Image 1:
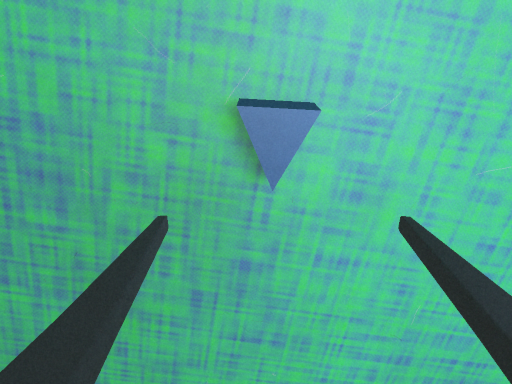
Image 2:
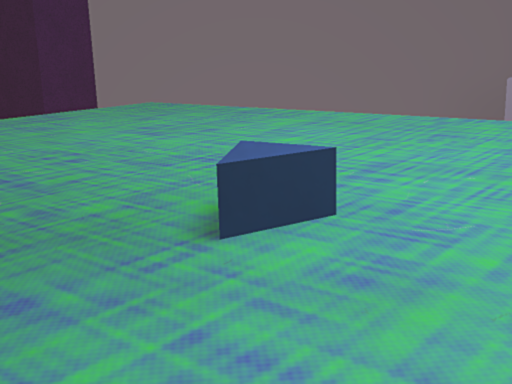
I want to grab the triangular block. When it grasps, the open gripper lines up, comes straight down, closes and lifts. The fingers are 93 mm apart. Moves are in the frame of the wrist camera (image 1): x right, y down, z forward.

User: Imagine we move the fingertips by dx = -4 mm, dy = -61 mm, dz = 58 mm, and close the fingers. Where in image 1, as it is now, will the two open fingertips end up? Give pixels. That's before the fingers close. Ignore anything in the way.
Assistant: (187, 106) and (350, 106)

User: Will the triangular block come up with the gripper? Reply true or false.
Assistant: true
